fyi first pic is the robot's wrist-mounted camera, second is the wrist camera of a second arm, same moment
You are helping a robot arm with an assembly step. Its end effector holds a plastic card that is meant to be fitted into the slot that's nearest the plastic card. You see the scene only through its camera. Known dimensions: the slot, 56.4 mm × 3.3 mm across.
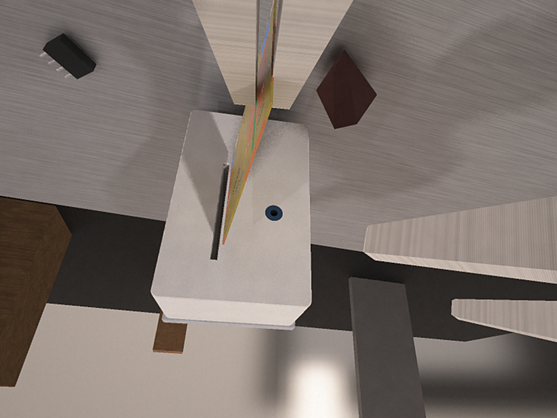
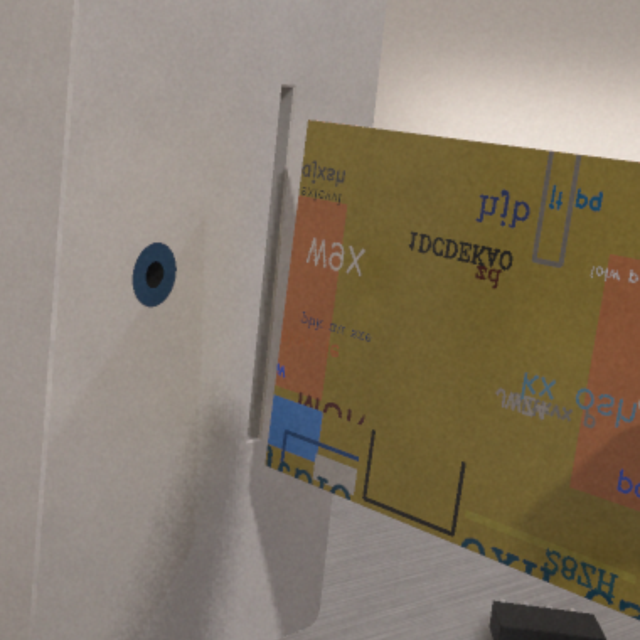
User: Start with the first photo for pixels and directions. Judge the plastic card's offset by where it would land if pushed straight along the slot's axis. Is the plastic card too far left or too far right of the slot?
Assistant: right
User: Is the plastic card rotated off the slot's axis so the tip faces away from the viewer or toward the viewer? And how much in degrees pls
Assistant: 1° toward
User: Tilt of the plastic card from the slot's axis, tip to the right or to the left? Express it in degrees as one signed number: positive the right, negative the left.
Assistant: -7
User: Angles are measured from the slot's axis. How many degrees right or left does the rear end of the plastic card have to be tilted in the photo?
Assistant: 7° left.
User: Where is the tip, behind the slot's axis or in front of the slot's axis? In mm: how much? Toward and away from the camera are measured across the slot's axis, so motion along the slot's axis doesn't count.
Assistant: 3.2 mm behind
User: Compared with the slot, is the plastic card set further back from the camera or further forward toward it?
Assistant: Further back
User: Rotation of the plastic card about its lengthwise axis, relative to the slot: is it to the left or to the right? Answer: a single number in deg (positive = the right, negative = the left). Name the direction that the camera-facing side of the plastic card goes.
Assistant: 0
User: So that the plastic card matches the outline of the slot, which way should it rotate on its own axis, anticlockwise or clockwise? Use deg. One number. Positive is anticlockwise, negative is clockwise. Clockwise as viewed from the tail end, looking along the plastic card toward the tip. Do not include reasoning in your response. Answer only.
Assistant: 0
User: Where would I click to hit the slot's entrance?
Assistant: (220, 207)
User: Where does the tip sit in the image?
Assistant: (228, 196)
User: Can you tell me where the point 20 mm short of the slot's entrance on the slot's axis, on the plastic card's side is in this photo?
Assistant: (220, 186)
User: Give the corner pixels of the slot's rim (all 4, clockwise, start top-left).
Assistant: (223, 163), (229, 164), (217, 259), (210, 258)
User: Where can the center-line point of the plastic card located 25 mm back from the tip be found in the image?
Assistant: (237, 166)
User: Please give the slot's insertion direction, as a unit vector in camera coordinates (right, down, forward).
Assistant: [-0.15, 0.49, 0.86]
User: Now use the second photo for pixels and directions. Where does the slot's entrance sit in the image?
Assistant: (271, 267)
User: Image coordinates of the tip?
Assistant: (287, 296)
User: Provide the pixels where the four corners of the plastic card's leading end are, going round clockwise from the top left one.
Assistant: (305, 129), (310, 129), (269, 455), (265, 456)
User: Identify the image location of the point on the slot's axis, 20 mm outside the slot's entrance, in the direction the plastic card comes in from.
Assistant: (379, 286)
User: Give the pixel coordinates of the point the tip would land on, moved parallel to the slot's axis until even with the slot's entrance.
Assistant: (255, 290)
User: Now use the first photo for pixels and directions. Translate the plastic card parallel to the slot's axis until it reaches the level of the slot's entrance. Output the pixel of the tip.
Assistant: (228, 202)
